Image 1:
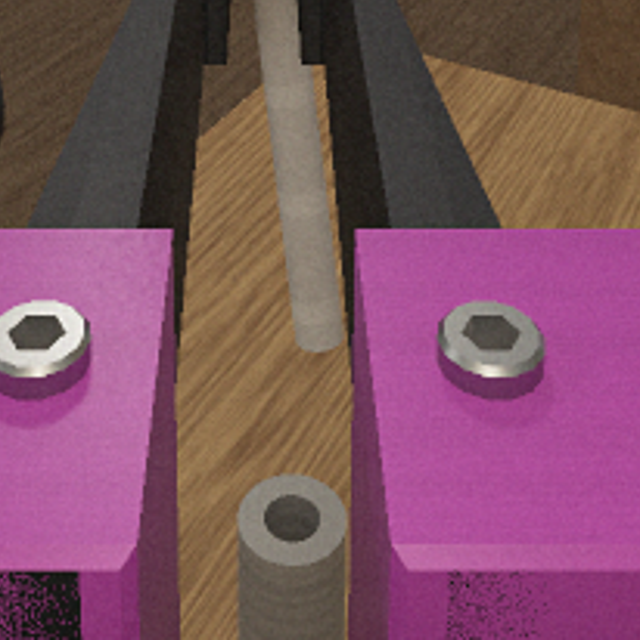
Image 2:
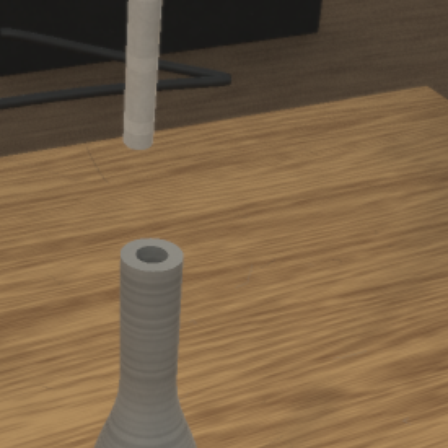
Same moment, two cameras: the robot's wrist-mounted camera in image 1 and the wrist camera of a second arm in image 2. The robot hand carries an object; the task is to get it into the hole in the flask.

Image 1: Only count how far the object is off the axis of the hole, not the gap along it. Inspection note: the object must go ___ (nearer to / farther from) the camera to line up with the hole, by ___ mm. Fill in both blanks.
Nearer to, 1 mm
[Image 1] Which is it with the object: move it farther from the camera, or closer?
Move it closer to the camera, 1 mm.
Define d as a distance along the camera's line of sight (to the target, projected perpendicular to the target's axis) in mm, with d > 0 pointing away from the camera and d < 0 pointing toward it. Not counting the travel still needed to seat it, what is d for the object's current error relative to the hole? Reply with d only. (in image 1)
1
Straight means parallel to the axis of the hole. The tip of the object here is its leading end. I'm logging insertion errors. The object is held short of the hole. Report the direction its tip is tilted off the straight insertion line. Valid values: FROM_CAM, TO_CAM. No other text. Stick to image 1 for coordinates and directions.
TO_CAM
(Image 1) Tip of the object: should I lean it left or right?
Left.
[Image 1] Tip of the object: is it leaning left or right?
Right.
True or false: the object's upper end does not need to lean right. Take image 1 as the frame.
false
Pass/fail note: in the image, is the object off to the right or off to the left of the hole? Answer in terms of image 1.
Off to the right
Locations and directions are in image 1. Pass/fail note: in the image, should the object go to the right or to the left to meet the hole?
To the left
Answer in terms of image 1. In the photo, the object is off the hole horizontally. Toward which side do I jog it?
The left side
